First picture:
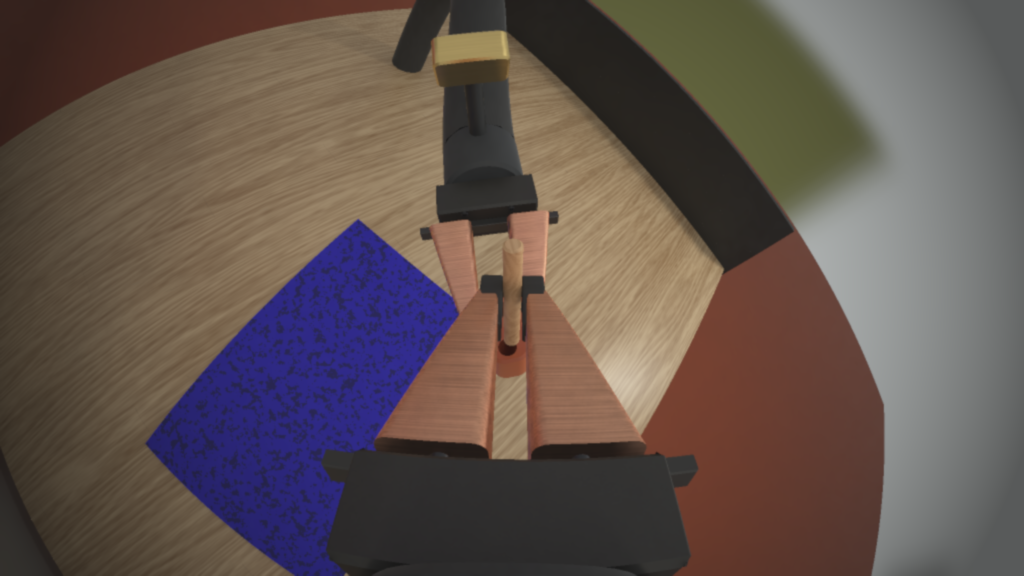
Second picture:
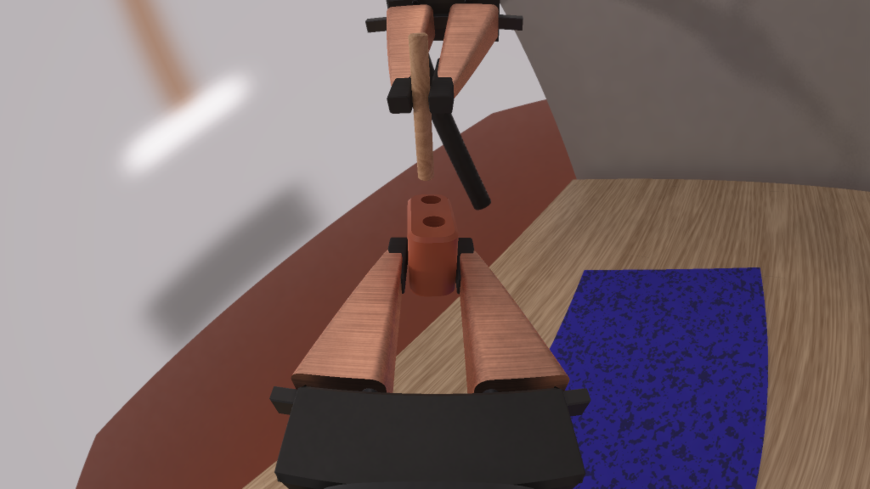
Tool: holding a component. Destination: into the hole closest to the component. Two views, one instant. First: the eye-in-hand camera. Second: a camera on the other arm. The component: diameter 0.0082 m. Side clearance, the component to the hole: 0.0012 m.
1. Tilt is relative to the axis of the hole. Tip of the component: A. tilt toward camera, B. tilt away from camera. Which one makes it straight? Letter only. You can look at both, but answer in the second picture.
A

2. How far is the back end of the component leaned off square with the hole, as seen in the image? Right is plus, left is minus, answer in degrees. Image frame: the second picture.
-3°

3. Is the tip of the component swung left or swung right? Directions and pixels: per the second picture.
It's swung right.

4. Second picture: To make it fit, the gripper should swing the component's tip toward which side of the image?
Left

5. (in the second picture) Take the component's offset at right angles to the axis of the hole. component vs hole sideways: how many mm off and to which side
2.5 mm, left
